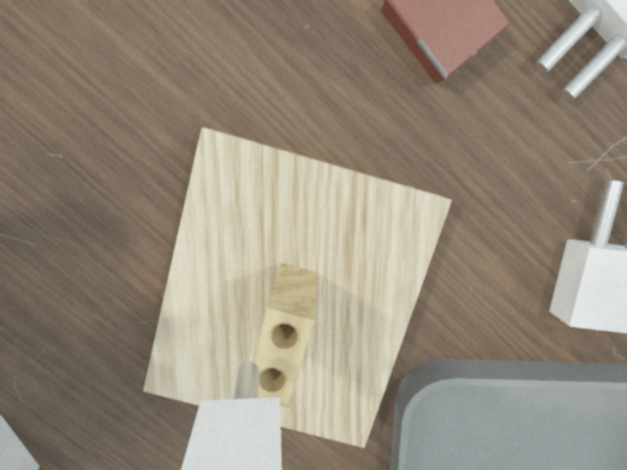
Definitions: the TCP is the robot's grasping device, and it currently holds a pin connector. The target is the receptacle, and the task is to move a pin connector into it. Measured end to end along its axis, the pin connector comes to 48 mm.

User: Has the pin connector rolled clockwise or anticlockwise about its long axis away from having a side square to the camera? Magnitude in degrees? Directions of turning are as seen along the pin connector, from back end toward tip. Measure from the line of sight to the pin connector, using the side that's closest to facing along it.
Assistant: Anticlockwise, 6.1°
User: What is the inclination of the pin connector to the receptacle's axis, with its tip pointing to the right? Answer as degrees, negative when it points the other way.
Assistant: -5.7
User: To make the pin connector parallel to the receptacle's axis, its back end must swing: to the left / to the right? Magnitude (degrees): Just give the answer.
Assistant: Left, 5.7°
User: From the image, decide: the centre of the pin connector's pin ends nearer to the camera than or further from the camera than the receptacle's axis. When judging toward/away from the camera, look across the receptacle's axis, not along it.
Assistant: Further
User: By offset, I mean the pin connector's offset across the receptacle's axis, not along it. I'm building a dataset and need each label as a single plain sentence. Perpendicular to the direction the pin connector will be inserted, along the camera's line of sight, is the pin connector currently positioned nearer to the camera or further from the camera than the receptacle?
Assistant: It is positioned further from the camera.
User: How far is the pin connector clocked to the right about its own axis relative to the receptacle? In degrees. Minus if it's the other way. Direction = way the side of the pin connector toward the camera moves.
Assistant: -15.2
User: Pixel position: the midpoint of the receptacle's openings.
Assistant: (277, 360)
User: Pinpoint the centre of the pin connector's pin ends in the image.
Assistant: (248, 395)
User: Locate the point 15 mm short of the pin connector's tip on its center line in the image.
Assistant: (244, 439)
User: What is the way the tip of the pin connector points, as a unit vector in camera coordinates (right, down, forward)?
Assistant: [-0.10, -0.21, 0.97]
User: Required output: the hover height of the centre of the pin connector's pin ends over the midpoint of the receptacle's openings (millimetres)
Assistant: 9 mm
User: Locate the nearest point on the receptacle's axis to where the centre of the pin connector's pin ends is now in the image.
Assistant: (273, 380)
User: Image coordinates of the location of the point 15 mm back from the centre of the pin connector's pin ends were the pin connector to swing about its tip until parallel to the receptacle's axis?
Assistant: (236, 440)
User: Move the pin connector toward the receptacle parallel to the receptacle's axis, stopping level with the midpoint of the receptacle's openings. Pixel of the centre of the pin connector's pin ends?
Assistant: (255, 374)
